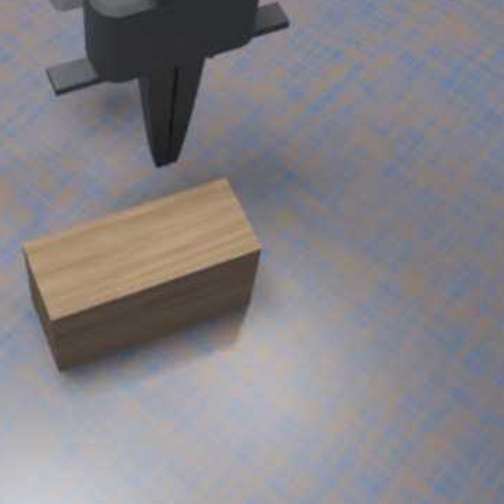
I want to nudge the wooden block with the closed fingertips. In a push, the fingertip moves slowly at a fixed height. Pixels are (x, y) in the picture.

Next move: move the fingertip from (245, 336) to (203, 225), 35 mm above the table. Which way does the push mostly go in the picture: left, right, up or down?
up

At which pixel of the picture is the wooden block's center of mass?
(141, 275)

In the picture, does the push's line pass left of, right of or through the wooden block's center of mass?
Right of it

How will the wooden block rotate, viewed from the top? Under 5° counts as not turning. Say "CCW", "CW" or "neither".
CCW
